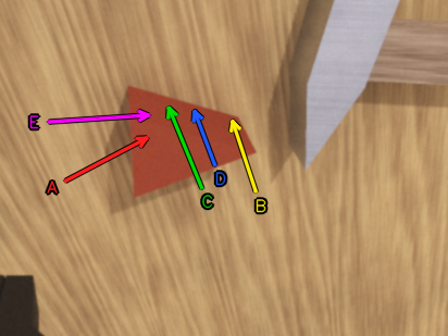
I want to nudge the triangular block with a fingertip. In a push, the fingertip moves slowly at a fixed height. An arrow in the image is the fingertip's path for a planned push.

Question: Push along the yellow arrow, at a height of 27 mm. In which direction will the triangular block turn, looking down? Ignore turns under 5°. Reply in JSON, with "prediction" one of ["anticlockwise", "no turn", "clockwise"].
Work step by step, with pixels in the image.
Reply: The push goes from (255, 191) to (232, 121).
In the image, it goes mostly up.
The center of mass is at (169, 138). Projected to the push's height, it's at (170, 142).
The push's line passes right of the center of mass.
Pushing up, right of the center of mass, turns it counterclockwise.
Answer: {"prediction": "anticlockwise"}
